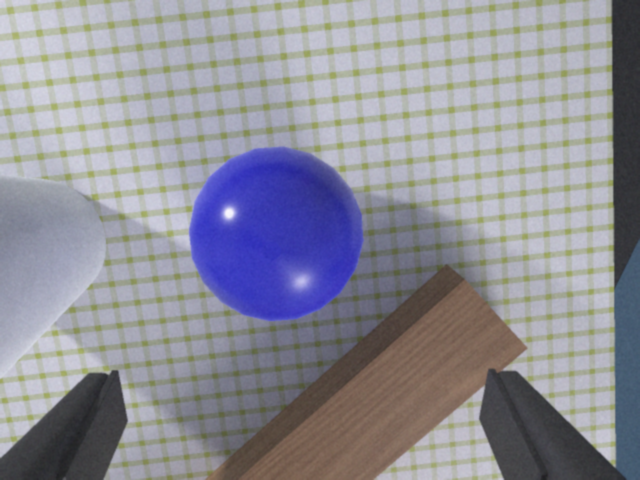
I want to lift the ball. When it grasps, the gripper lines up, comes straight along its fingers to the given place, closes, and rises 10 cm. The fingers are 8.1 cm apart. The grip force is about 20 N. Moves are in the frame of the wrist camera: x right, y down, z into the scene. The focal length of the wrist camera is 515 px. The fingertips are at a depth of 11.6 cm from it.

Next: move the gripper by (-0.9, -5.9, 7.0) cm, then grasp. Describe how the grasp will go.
It slips out as the fingers close.

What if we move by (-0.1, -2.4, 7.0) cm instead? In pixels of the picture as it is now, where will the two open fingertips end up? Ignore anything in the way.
(195, 269) and (419, 270)

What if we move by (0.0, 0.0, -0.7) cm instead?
(111, 405) and (492, 402)
